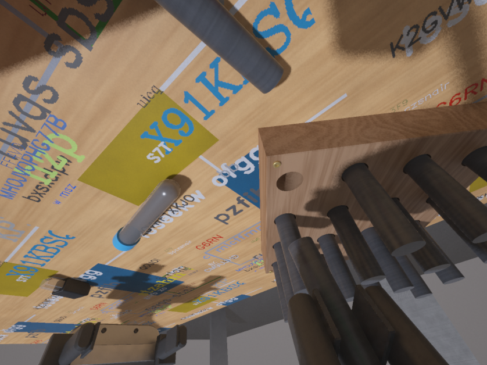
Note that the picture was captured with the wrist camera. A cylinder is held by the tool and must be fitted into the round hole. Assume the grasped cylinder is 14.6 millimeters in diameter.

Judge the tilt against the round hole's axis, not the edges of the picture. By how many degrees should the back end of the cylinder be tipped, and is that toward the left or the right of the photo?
8°, toward the left.
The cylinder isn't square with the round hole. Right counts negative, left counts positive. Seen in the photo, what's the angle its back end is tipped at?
-8°
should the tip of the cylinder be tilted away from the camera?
yes
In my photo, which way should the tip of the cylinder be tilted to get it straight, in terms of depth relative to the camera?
Away from the camera
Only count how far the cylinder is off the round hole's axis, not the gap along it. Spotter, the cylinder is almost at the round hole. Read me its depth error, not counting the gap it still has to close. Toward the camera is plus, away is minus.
-18.2 mm
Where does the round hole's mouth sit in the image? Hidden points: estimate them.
[289, 181]
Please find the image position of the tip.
[300, 243]
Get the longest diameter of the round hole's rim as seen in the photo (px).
28 px
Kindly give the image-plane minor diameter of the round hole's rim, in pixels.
18 px
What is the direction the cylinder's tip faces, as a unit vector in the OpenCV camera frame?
[-0.30, -0.70, 0.65]
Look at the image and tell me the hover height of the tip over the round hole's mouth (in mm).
30.5 mm
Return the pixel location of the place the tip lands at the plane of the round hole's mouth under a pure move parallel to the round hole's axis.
[286, 201]
